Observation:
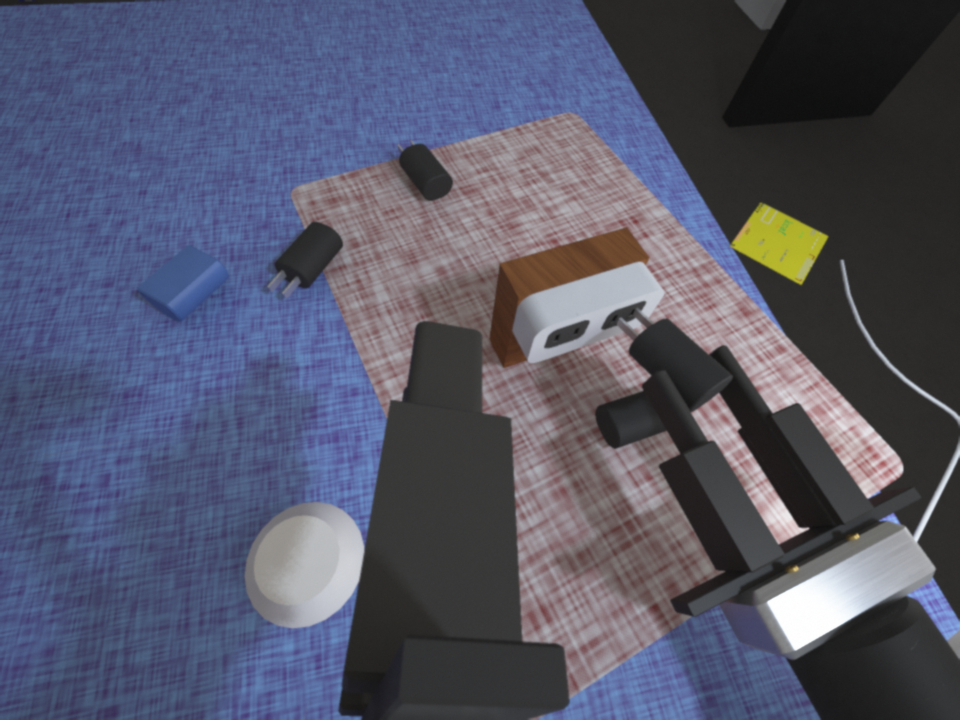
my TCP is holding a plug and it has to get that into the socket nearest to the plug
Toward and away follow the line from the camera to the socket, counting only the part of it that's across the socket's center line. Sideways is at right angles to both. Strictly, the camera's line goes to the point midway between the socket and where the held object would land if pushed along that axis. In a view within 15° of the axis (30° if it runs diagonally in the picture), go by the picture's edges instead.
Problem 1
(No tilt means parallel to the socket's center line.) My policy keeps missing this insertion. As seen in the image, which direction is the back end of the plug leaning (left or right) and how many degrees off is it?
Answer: Right, 12 degrees
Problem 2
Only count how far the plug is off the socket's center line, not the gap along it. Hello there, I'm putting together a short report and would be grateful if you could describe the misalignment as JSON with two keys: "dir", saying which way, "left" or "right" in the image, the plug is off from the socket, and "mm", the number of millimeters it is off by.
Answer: {"dir": "right", "mm": 1}
